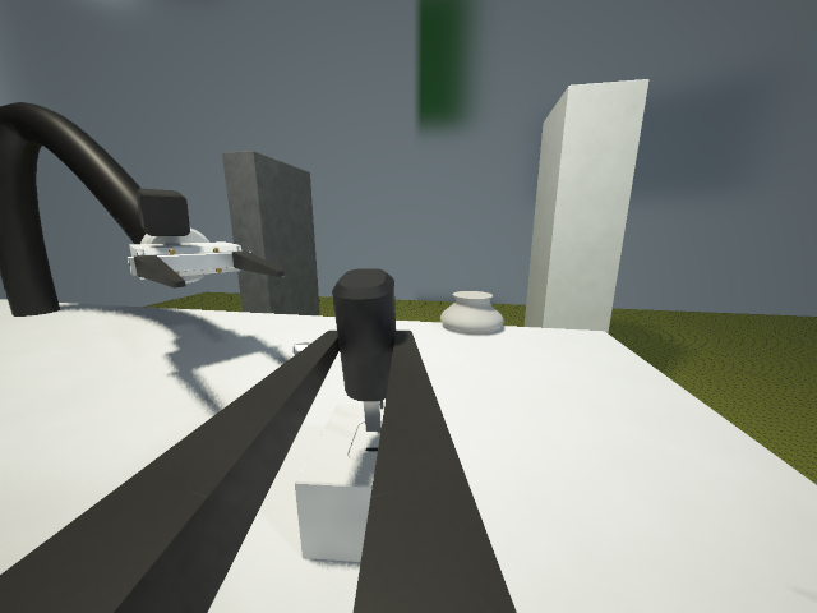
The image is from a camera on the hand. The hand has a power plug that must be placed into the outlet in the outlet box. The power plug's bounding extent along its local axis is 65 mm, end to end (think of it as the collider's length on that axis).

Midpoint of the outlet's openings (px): (376, 439)
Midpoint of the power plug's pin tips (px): (375, 419)
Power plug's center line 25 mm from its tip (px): (371, 372)
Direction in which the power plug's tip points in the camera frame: [0.02, 0.91, 0.42]
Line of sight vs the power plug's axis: 45 degrees
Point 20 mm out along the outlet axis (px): (375, 398)
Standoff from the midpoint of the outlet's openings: 10 mm
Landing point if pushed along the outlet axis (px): (376, 439)
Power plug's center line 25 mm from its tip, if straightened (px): (374, 365)

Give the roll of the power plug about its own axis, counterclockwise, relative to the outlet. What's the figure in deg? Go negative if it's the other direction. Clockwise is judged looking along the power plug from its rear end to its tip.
4

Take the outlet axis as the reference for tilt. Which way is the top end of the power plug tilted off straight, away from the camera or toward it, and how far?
Toward the camera, 11 degrees
